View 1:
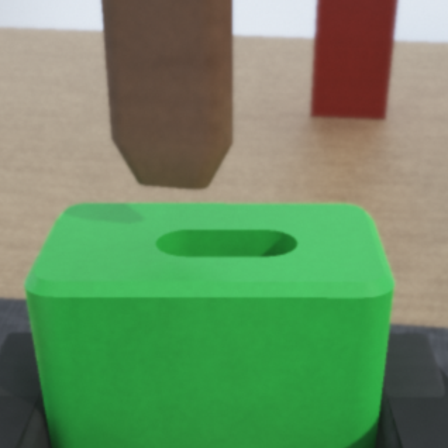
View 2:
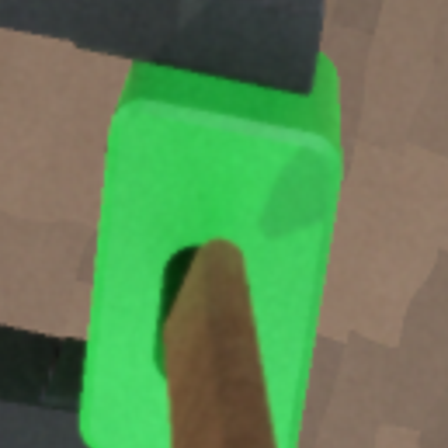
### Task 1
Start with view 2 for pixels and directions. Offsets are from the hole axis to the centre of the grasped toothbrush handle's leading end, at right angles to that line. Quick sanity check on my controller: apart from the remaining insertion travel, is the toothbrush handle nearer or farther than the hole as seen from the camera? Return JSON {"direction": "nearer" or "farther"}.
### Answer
{"direction": "nearer"}
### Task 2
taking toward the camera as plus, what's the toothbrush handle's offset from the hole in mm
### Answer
+5.0 mm
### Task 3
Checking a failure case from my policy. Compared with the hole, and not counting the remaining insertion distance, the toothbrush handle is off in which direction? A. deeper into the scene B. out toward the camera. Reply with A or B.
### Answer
B
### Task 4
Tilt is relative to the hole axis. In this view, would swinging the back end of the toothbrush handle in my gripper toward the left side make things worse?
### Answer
No
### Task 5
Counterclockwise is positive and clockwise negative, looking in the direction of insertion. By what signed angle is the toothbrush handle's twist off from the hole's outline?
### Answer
-16°
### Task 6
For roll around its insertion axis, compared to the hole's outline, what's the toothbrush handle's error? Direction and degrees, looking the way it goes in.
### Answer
Clockwise 16°
